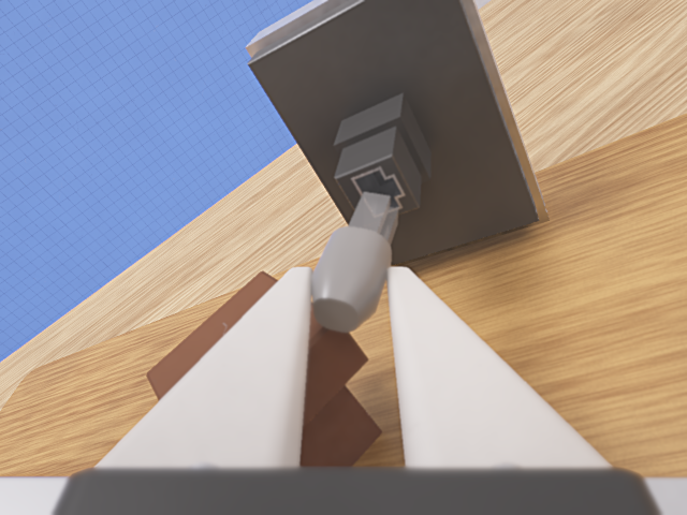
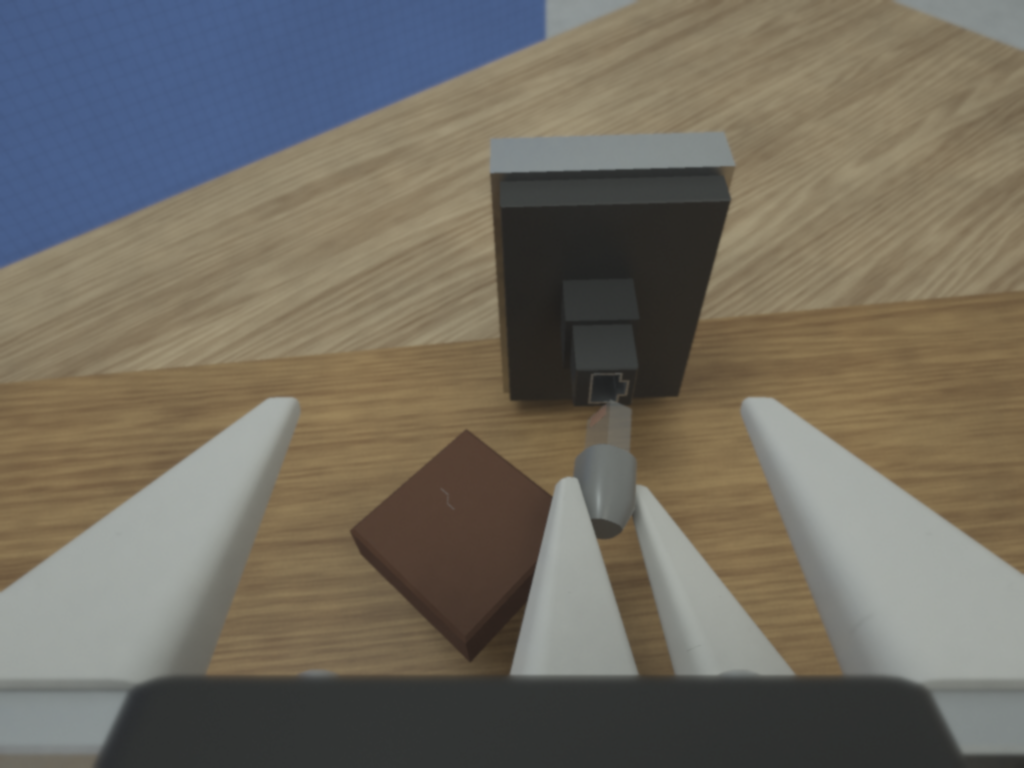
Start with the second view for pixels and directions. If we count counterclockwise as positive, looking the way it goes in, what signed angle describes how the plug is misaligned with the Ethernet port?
-28°
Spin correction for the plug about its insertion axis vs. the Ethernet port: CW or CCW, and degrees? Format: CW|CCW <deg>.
CCW 28
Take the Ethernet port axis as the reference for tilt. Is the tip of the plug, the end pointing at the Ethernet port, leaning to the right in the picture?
Yes
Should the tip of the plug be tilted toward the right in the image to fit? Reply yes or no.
no
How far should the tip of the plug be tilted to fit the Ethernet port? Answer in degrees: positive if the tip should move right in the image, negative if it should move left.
-9°
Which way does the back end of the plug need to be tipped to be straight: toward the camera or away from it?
The back end needs to be tipped away from the camera.
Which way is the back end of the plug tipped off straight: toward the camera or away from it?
The back end is tipped toward the camera.
